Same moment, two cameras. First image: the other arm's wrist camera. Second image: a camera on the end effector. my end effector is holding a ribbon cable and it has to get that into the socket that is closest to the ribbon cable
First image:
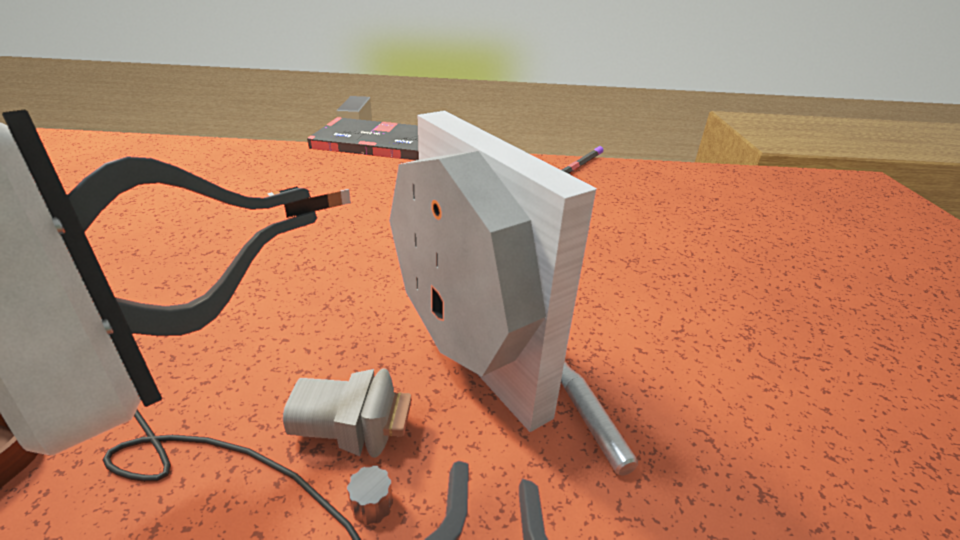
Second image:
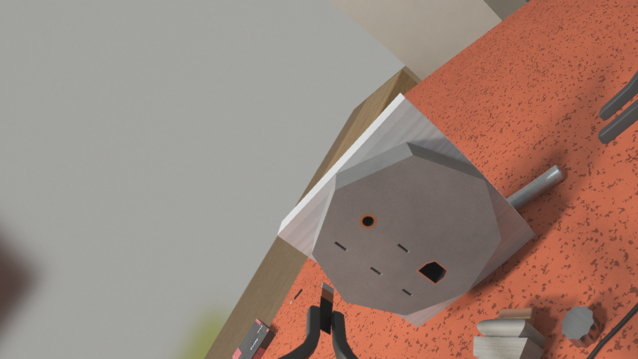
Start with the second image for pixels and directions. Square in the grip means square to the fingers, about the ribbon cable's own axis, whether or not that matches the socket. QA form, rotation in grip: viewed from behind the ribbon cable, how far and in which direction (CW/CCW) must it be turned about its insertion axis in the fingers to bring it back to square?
20.7° CCW

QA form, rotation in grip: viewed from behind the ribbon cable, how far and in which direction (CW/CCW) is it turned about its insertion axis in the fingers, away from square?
20.7° CW

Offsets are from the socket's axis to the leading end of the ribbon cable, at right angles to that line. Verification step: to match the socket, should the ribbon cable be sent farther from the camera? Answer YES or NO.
NO

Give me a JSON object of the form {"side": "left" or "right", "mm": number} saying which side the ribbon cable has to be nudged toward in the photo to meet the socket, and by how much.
{"side": "right", "mm": 5.1}

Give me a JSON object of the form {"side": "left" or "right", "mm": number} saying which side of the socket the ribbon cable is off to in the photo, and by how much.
{"side": "left", "mm": 5.1}
